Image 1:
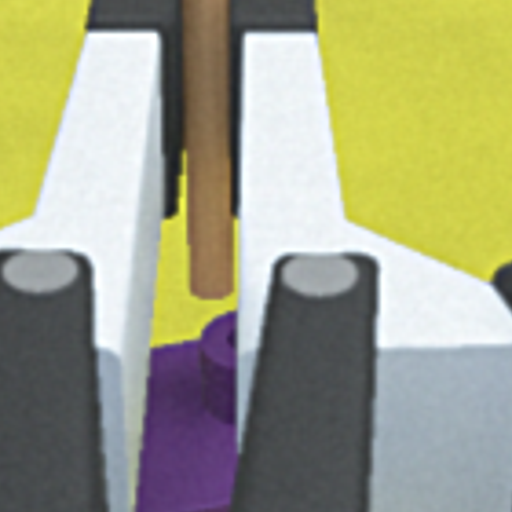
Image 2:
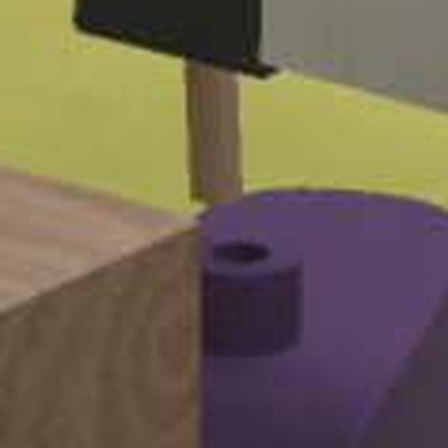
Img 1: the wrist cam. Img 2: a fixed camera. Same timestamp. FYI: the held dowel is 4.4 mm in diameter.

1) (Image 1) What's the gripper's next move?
Tilt the held dowel's top 3° to the near side, pivoting on its tip. Shift the held dowel 4.0 mm right. Then guide it straight in.
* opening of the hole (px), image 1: [253, 338]
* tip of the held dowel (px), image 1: [211, 288]
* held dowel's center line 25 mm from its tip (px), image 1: [207, 56]
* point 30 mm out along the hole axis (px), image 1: [251, 74]
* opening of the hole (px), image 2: [240, 252]
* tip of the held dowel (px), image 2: [216, 196]
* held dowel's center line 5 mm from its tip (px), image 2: [213, 139]
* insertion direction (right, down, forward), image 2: [0.01, 0.97, 0.24]
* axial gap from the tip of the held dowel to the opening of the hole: 6.3 mm
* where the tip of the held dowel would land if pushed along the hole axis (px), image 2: [216, 266]
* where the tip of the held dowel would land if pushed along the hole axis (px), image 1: [212, 339]
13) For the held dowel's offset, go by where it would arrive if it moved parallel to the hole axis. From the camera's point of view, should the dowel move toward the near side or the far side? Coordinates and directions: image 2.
Toward the far side.
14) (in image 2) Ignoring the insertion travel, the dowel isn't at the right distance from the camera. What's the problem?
It's too close to the camera.
